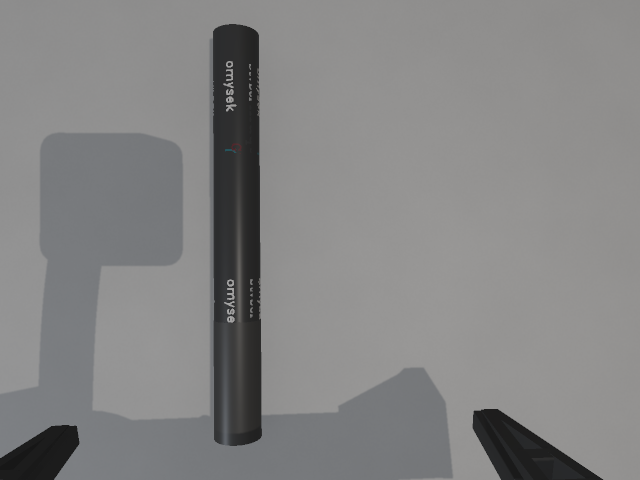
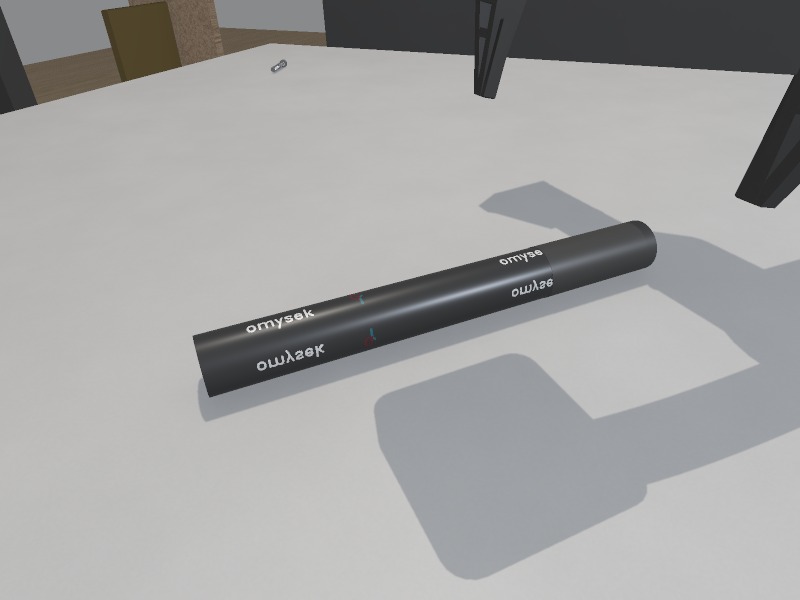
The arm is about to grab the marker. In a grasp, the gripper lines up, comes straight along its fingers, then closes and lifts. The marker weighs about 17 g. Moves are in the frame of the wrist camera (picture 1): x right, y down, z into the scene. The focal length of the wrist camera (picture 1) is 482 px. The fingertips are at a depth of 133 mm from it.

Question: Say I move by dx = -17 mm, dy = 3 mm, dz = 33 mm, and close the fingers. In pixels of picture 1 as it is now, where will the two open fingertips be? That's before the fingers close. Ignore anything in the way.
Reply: (77, 403) and (393, 392)

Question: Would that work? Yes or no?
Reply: Yes

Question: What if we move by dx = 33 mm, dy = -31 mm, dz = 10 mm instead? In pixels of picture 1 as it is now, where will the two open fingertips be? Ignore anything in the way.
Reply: (207, 315) and (572, 303)
